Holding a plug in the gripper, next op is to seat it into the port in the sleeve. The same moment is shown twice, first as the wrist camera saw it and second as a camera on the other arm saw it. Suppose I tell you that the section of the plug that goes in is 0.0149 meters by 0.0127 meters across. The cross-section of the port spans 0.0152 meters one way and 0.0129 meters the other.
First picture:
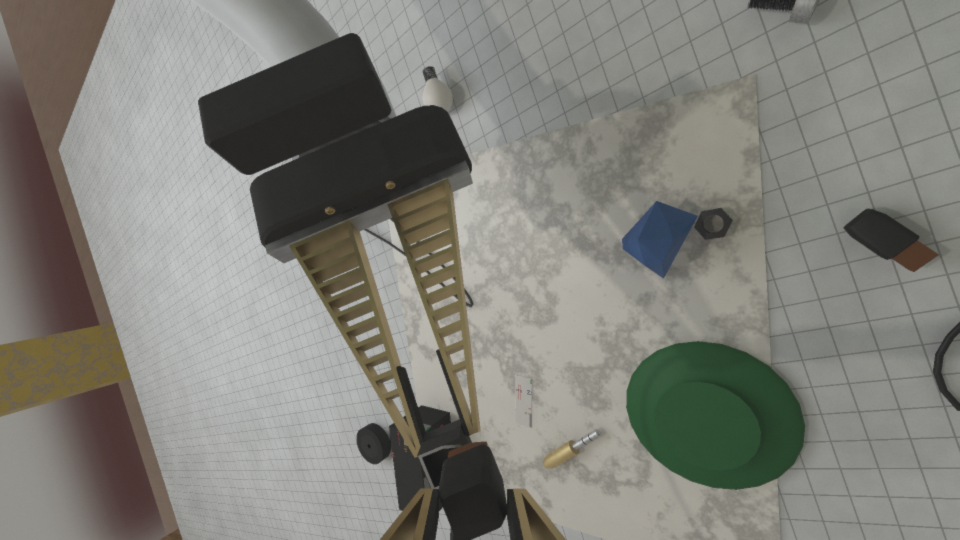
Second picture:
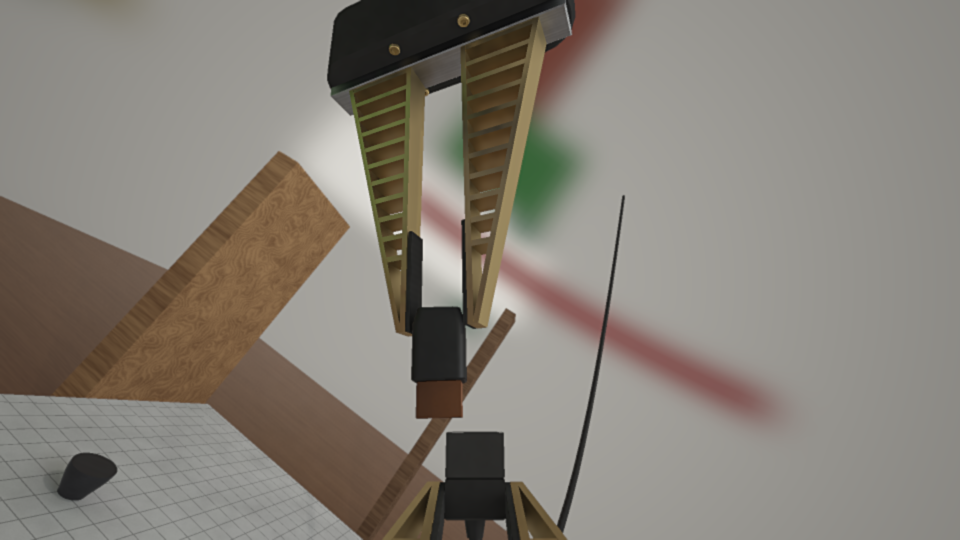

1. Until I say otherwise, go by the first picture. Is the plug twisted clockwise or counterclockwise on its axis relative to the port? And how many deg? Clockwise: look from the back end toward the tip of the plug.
Clockwise, 1°
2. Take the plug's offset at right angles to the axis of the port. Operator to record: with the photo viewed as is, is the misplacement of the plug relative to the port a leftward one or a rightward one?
Rightward
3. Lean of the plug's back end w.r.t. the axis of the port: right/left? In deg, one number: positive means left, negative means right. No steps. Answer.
-1
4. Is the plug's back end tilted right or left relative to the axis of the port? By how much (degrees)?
Right, 1°
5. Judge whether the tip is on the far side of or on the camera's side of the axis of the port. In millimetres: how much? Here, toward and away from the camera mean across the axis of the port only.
Camera's side, 5.7 mm
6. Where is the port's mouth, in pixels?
[445, 465]
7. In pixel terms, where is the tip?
[472, 459]
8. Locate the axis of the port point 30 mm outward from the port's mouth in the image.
[437, 507]
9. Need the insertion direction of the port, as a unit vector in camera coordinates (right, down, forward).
[0.02, 0.00, 1.00]
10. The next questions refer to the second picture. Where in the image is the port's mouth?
[474, 432]
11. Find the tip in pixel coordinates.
[439, 418]
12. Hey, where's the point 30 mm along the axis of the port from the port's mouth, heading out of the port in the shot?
[474, 341]
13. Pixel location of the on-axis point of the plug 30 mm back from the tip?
[440, 329]
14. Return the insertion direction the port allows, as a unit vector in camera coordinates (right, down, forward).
[0.00, 0.94, -0.33]
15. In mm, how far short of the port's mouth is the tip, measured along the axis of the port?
4.3 mm
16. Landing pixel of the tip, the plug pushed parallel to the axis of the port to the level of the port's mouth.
[439, 432]
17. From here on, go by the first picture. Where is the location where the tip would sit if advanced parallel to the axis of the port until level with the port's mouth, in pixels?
[473, 454]
